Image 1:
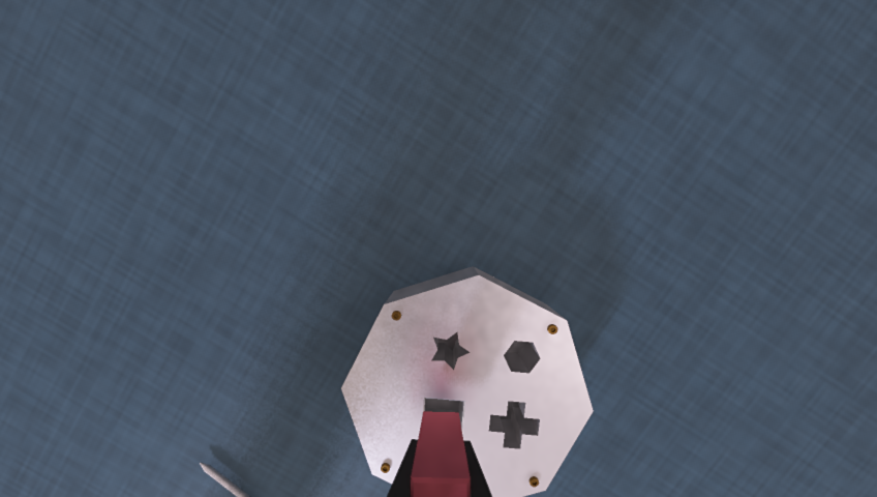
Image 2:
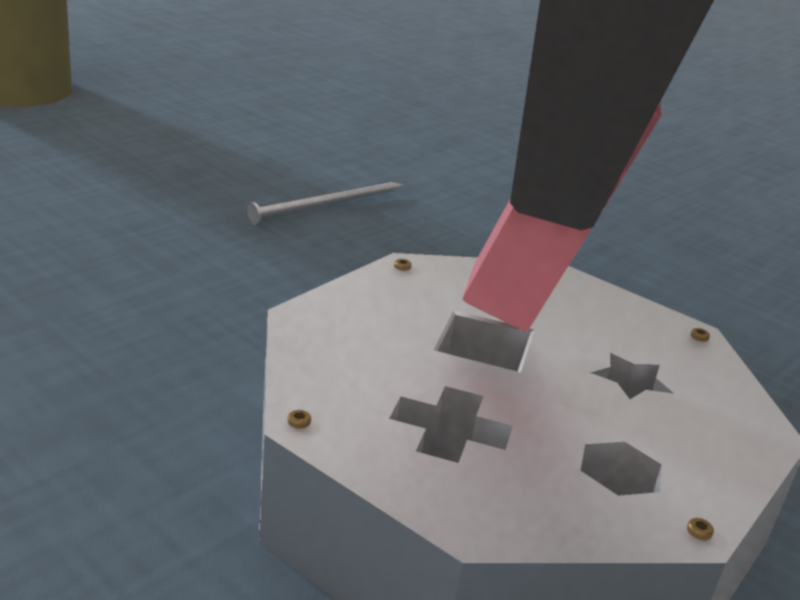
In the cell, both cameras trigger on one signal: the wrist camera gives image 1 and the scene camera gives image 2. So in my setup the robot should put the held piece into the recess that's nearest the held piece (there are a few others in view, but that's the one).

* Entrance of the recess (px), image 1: x=443, y=418
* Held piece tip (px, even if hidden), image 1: x=440, y=431
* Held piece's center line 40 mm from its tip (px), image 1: x=440, y=479
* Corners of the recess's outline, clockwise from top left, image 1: x=425, y=398, x=464, y=402, x=460, y=438, x=422, y=435
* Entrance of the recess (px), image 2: x=485, y=339
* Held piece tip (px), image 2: x=497, y=301
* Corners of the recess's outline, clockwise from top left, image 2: x=455, y=312, x=531, y=330, x=518, y=370, x=436, y=349
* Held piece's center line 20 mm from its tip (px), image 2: x=538, y=231
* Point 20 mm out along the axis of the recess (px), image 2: x=499, y=264
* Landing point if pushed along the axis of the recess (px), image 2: x=490, y=338
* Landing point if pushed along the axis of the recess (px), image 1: x=440, y=416

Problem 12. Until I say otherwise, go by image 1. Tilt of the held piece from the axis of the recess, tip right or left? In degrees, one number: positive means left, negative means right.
0

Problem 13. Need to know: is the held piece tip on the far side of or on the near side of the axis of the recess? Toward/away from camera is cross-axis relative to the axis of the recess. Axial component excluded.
Near side

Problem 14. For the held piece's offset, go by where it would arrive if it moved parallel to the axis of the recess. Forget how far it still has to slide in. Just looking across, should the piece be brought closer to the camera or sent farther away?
farther away

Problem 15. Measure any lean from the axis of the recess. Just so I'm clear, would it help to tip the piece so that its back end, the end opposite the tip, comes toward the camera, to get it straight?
No

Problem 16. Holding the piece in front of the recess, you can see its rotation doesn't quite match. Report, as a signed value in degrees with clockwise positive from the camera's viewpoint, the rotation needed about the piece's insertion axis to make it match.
+4 degrees

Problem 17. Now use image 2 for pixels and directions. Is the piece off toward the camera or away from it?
away
